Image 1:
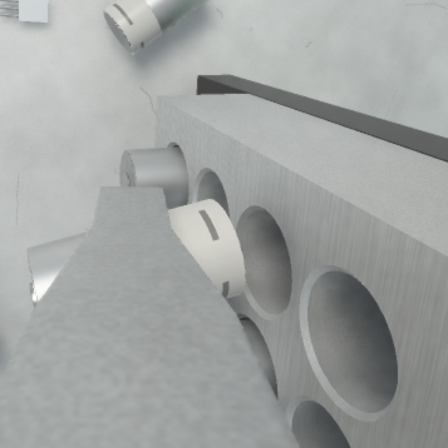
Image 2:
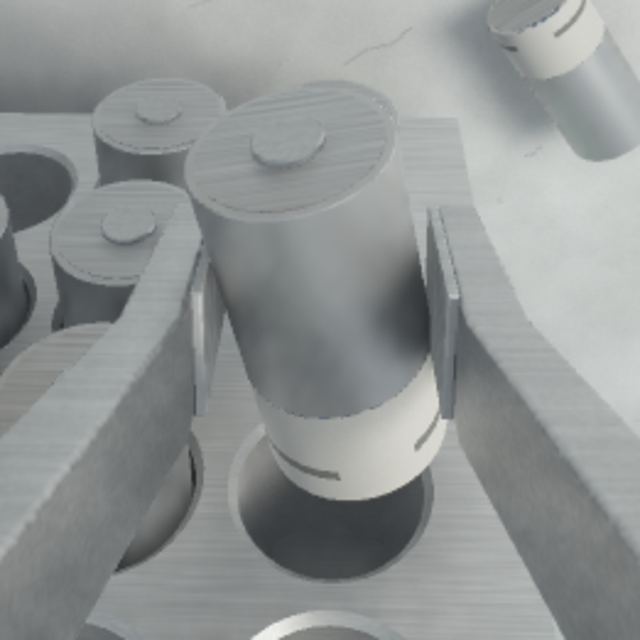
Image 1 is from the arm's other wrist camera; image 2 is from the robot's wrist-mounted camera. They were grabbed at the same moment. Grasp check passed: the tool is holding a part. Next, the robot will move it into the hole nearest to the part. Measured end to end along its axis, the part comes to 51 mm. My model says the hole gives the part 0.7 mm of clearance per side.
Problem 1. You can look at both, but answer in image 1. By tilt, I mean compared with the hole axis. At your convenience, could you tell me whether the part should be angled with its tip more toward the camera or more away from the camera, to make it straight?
Away
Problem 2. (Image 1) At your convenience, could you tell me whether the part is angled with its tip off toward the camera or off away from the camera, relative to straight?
Toward
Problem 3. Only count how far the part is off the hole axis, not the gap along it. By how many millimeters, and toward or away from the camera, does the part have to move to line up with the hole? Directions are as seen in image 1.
1 mm toward the camera.
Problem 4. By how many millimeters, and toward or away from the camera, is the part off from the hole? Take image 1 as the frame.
1 mm away from the camera.
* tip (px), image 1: [223, 245]
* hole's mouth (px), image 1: [260, 261]
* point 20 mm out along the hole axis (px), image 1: [189, 270]
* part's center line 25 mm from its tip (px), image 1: [134, 271]
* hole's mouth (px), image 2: [330, 483]
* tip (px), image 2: [357, 420]
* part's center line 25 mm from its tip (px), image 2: [326, 296]
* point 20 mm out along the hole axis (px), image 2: [331, 390]
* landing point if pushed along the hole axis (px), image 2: [356, 461]
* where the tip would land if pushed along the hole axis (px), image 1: [254, 242]
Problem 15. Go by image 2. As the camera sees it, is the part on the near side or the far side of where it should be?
the far side
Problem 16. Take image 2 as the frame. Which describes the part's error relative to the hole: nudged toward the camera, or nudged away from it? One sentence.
It's nudged away from the camera.
